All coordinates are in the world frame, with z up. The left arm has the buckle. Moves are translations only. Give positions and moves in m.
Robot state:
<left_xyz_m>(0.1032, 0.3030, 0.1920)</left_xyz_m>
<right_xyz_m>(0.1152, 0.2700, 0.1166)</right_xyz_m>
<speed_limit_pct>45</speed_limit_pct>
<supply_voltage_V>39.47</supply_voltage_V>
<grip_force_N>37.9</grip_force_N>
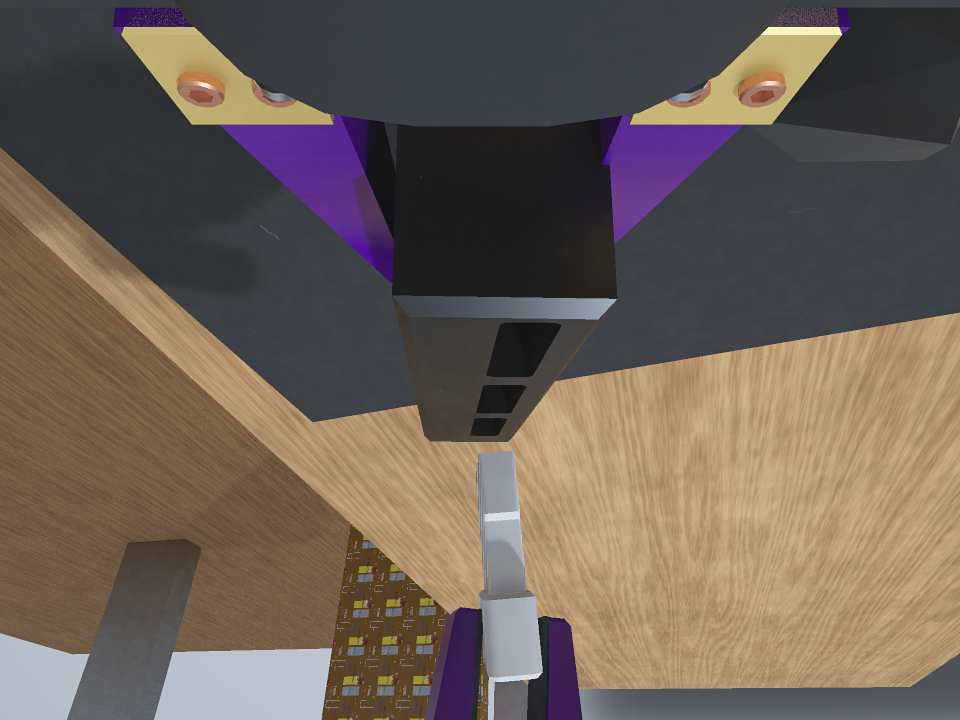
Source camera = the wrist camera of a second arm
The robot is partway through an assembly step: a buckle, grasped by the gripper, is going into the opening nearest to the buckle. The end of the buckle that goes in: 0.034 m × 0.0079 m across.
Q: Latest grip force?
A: 37.9 N
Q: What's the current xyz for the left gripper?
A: (0.1032, 0.3030, 0.1920)
